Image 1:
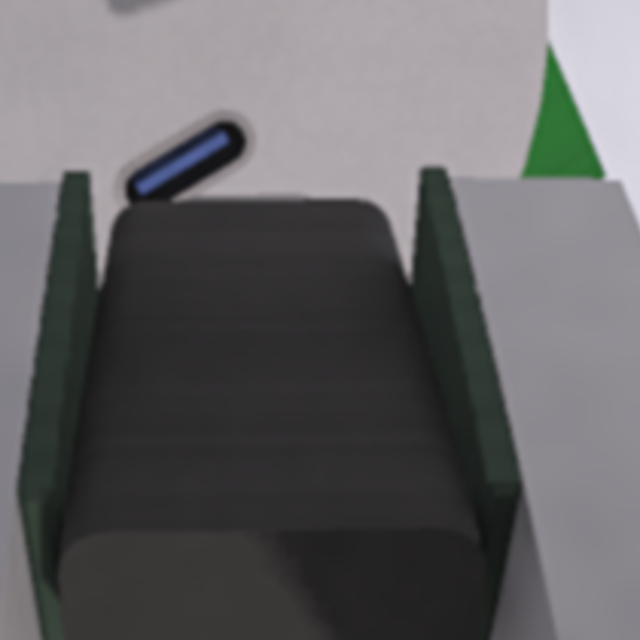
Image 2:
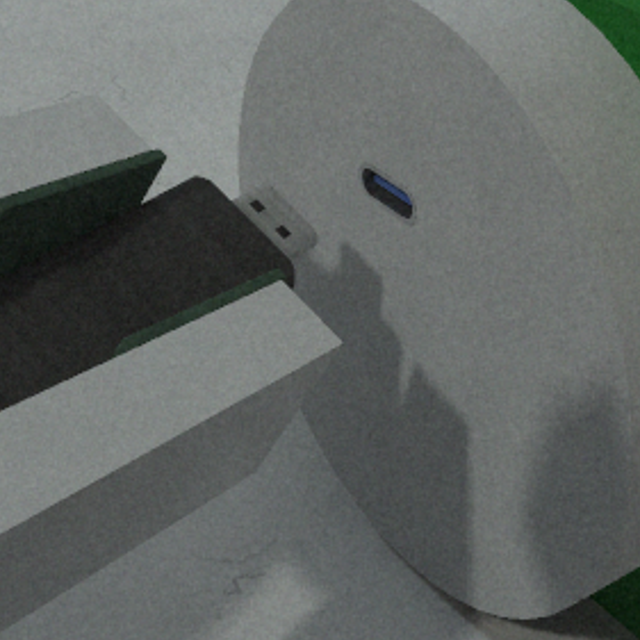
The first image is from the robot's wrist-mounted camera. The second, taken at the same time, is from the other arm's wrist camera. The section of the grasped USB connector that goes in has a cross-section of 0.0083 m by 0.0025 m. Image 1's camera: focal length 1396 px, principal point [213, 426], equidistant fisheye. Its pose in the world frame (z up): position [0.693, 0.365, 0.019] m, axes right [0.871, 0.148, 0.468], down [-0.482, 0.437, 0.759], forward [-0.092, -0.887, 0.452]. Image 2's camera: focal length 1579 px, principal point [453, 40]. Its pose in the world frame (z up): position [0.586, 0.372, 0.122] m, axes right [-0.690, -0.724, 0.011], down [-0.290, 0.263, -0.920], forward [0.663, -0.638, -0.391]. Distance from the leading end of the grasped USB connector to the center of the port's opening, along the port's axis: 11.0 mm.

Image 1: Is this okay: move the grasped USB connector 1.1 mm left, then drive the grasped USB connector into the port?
No. Tilt the grasped USB connector's back end 14° right and 7° up in the image, pivoting on its leading end. Roll it 27° counterclockwise, as seen from its back end. Then make that move, and guide it straight in.
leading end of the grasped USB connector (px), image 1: [248, 213]
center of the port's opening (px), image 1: [185, 165]
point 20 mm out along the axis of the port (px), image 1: [273, 247]
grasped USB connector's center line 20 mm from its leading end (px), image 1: [258, 377]
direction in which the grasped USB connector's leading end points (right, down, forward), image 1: [0.00, -0.50, 0.86]
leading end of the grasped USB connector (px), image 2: [289, 213]
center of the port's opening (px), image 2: [387, 193]
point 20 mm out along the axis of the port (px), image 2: [213, 253]
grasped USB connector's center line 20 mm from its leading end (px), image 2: [135, 303]
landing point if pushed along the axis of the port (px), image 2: [382, 181]
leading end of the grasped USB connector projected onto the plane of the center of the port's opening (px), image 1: [202, 172]
